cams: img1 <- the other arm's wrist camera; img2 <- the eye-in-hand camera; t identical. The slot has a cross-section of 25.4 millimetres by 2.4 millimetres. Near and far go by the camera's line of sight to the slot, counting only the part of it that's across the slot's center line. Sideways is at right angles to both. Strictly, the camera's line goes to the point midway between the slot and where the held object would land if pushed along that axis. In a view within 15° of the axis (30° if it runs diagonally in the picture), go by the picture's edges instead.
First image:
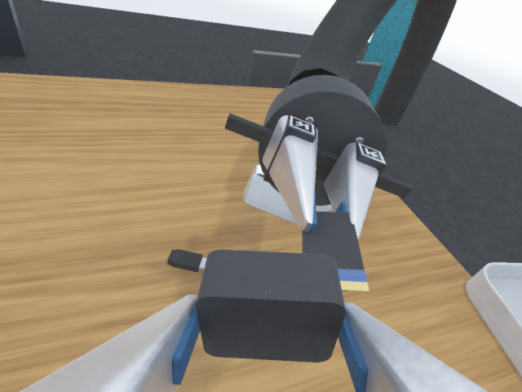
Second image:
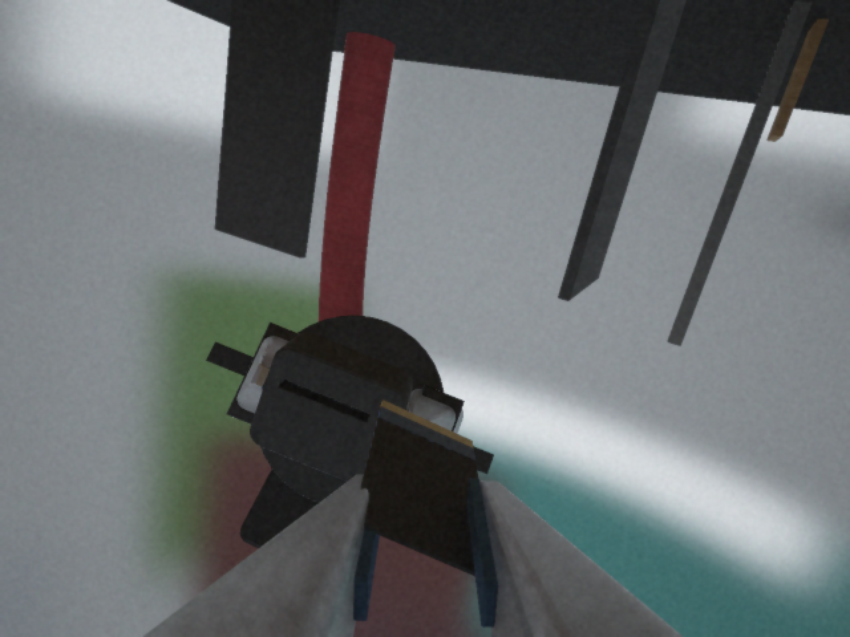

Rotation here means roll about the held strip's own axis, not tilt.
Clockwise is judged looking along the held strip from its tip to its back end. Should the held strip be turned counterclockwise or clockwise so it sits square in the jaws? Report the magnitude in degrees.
Clockwise, 23°

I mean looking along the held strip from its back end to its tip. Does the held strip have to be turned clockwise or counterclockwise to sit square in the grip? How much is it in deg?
Counterclockwise, 23°
